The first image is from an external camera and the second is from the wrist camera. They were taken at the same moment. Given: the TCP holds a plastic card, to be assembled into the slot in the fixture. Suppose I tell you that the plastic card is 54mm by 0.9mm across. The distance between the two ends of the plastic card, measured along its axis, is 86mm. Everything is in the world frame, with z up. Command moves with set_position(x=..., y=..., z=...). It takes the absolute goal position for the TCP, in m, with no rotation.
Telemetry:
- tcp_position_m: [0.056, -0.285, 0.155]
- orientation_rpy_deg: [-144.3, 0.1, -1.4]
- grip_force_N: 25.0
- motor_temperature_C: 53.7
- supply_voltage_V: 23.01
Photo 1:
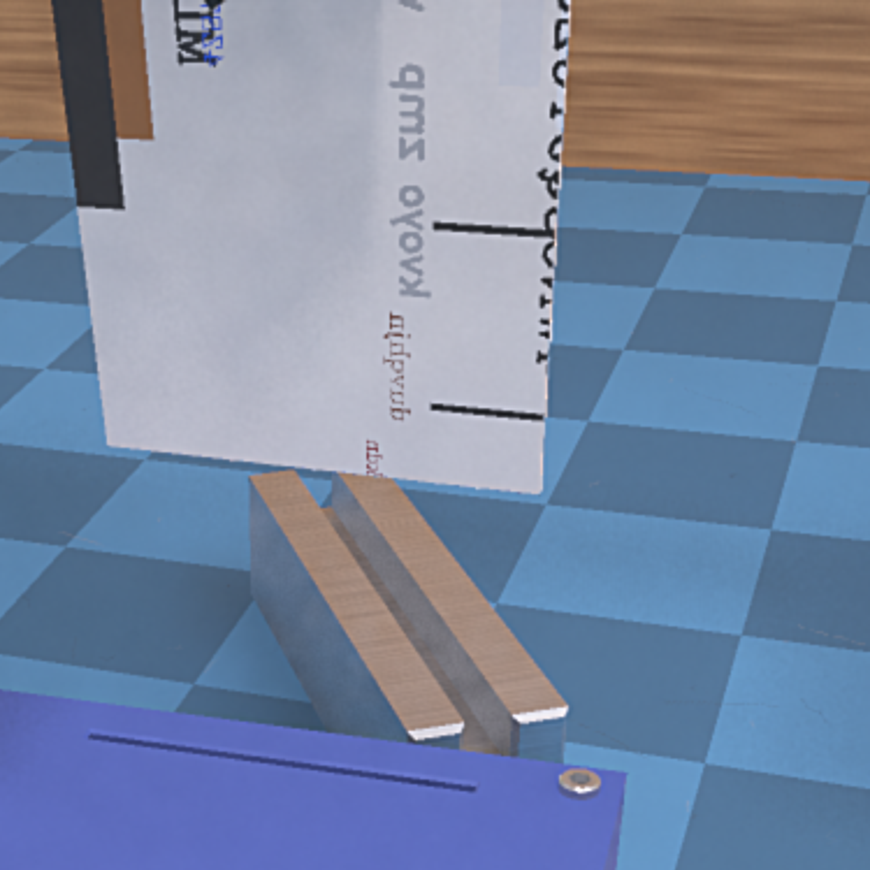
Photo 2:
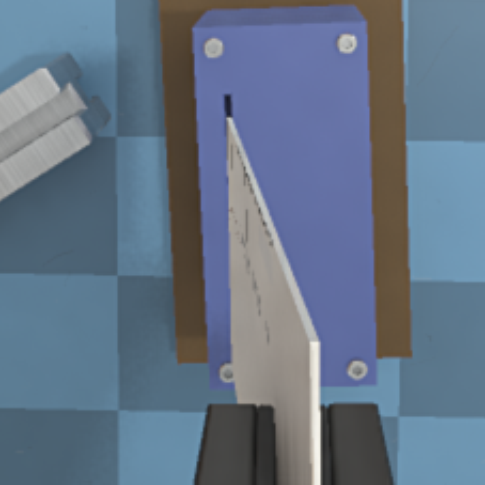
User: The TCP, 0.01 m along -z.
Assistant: set_position(x=0.056, y=-0.285, z=0.145)

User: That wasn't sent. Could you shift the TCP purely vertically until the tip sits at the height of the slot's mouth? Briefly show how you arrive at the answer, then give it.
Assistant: Now at [0.056, -0.285, 0.155]
Move by [0.000, 0.000, -0.045]
x: 0.056 + 0.000 = 0.056
y: -0.285 + 0.000 = -0.285
z: 0.155 - 0.045 = 0.110
Answer: set_position(x=0.056, y=-0.285, z=0.110)

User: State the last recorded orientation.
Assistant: [-144.3, 0.1, -1.4]
